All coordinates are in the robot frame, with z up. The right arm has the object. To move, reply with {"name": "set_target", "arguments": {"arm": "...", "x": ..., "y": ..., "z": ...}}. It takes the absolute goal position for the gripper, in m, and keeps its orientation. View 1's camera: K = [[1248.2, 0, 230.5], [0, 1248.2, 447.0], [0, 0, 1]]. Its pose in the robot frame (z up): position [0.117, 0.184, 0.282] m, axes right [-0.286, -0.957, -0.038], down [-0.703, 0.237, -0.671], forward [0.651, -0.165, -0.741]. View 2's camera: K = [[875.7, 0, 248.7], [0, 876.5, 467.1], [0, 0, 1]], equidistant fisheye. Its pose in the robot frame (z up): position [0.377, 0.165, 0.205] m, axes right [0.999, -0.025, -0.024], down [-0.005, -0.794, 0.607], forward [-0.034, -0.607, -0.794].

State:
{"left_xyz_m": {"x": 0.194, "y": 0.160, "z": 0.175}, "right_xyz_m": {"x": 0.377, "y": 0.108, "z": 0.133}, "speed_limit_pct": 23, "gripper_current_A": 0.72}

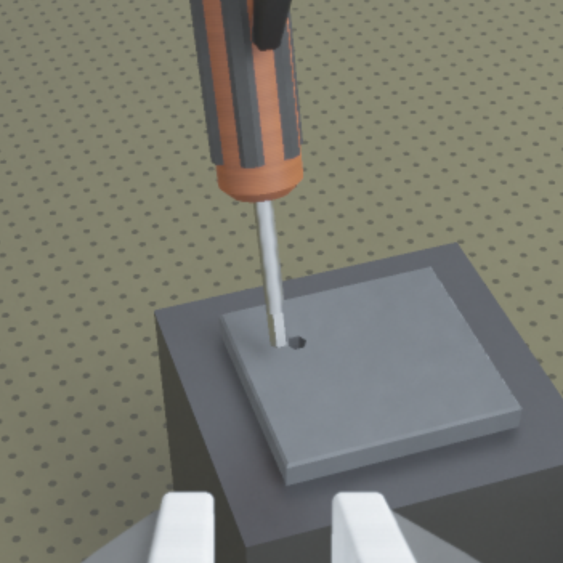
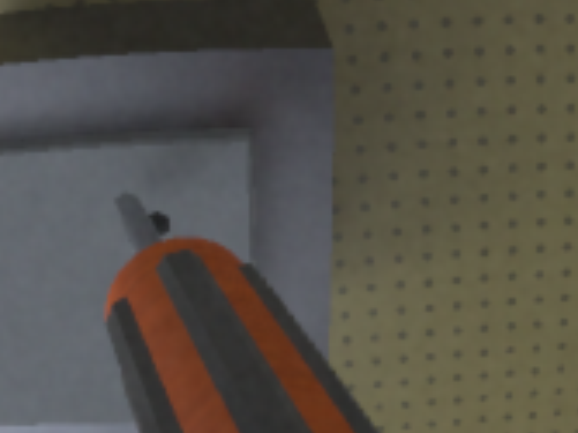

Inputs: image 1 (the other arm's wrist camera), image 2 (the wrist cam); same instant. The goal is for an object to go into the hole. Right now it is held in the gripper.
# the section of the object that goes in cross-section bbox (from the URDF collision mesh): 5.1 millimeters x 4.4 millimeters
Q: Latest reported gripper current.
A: 0.72 A

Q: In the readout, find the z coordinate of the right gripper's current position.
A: 0.133 m
